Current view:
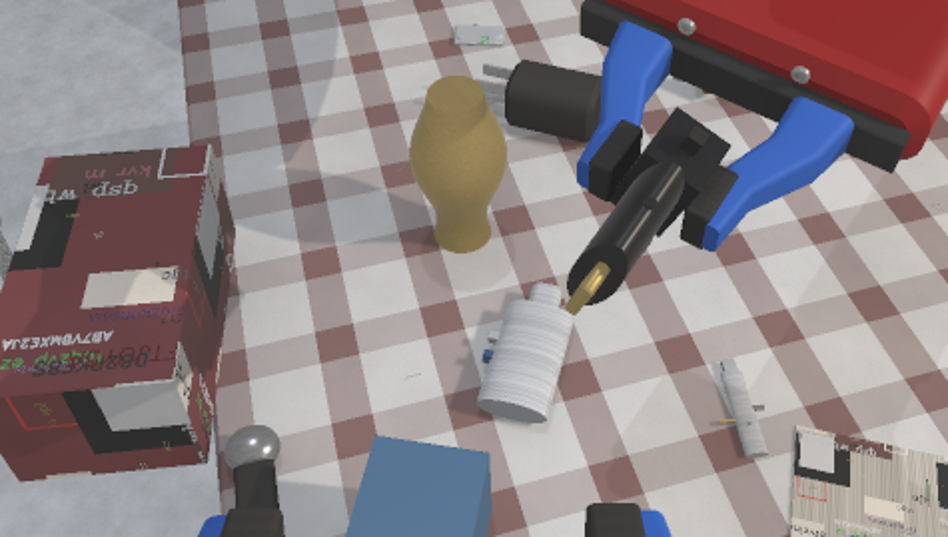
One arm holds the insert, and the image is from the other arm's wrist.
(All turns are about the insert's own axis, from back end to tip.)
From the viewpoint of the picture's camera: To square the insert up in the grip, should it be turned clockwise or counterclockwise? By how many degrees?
18° counterclockwise
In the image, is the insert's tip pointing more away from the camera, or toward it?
Toward
